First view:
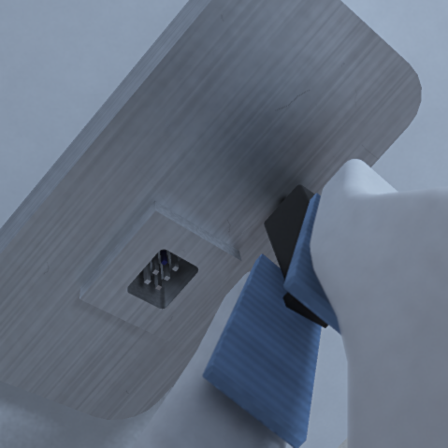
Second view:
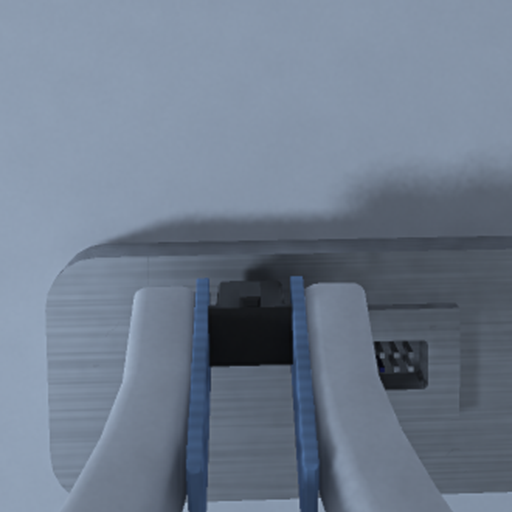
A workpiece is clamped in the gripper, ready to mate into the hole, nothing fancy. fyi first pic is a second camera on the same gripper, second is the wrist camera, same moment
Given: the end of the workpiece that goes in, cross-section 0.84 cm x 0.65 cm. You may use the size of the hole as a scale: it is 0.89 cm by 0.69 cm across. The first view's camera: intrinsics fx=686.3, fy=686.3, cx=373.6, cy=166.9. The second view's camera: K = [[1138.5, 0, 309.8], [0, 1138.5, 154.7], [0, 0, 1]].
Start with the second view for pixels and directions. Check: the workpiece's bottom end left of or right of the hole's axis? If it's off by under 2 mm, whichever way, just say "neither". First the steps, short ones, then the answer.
Tip at (250, 304), hole at (396, 365)
Gap along the axis ≈ 0.2 mm
Pushed straight in, it lands at (250, 303)
Its miss has a component of 125.0 px left
Scale that way ≈ 7.36 px/mm
Offset = 125.0 / 7.36 = 17.0 mm
Final answer: left

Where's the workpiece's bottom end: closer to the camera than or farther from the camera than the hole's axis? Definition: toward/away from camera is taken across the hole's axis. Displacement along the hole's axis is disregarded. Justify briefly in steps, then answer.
The second view: tip at (250, 304), hole at (396, 365)
The first view: tip at (296, 213), hole at (163, 279)
Let g be the gap along the axis, d the offset away from the second view's camera, and s the offset to the right in the second view
s ≈ -17.0 mm
In the second view it looks -15.6 mm out along the axis: 0.31 g + 0.94 d + 0.17 s = -15.6
In the first view it looks -7.4 mm out along the axis: 0.57 g - 0.36 d + 0.74 s = -7.4
Solving: g = 0.5 mm, d = -13.7 mm
Final answer: closer

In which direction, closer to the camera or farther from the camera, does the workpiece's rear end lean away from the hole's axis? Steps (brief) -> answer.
Tip at (250, 304)
10 mm back along its center line: (250, 319)
If it were straight, that would be at (250, 322)
The difference has a component of 2.5 px closer to the camera
At about 7.77 px/mm, that's 2.5 / 7.77 = 0.3 mm
Its rear end leans asin(0.3 / 10) = 2° that way, so its tip points farther from the camera
Final answer: closer
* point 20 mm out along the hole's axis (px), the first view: (170, 372)
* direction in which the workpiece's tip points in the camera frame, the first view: [-0.33, -0.45, 0.83]
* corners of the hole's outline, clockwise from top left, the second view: (363, 341), (428, 340), (428, 389), (364, 390)
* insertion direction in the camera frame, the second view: [-0.06, -0.10, 0.99]
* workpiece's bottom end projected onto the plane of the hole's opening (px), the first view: (295, 212)

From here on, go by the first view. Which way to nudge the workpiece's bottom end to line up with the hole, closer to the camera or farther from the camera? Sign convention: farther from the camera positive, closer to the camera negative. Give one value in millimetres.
5.7
